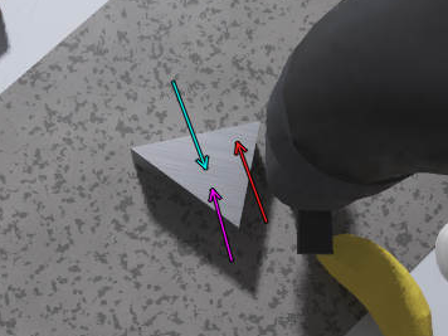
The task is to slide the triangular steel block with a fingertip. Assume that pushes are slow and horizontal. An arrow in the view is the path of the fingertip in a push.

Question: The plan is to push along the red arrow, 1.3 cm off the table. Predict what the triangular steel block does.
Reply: It slides, and turns counterclockwise by about 20° (seen from above).
